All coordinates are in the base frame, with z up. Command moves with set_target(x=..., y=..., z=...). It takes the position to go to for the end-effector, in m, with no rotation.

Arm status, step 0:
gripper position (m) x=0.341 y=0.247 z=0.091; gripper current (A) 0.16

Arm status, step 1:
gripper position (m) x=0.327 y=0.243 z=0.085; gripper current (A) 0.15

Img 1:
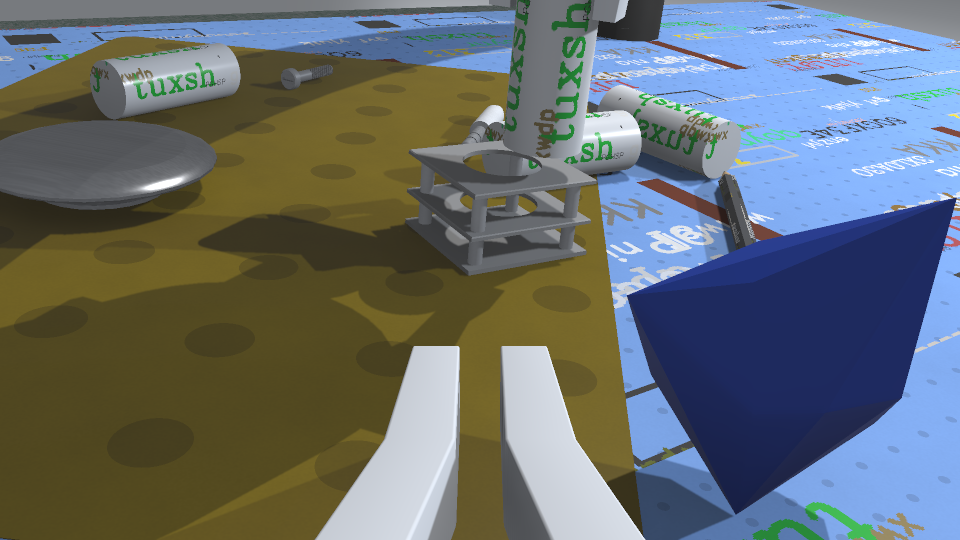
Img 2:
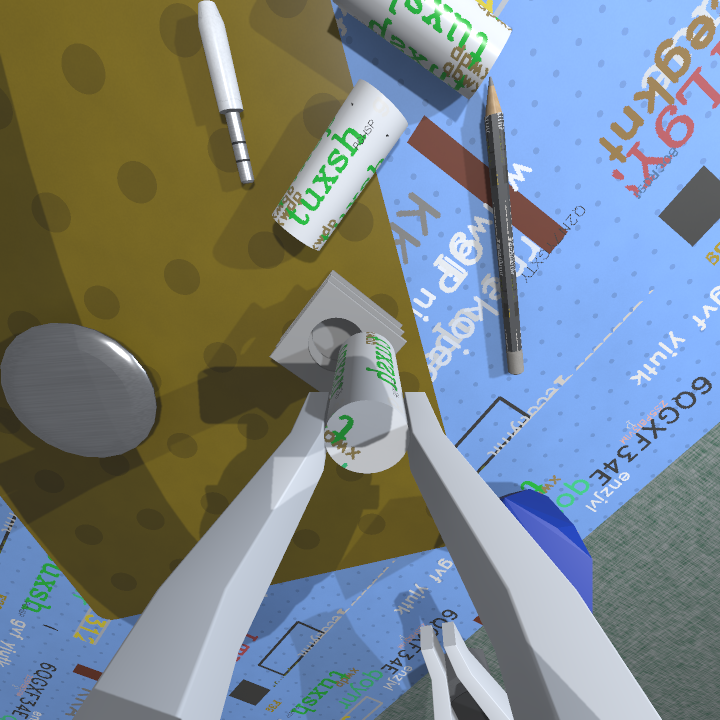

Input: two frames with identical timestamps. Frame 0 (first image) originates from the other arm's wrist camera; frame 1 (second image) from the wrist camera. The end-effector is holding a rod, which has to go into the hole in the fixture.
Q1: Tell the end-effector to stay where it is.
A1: set_target(x=0.327, y=0.243, z=0.085)
